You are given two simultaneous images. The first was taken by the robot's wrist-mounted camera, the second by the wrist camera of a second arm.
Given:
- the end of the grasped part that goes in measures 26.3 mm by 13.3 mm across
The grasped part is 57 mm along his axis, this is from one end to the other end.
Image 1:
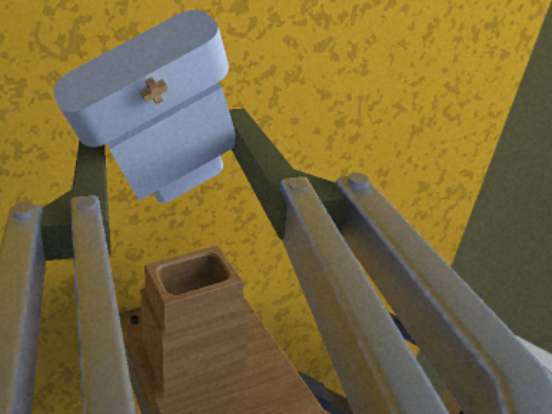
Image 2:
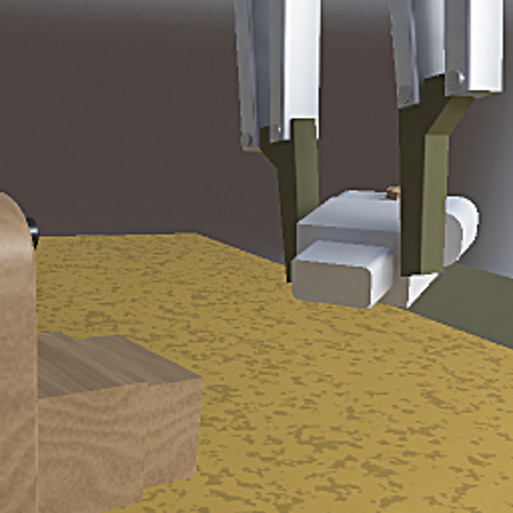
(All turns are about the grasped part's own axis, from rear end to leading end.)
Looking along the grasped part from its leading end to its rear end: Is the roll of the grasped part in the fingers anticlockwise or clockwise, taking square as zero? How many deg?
16° clockwise
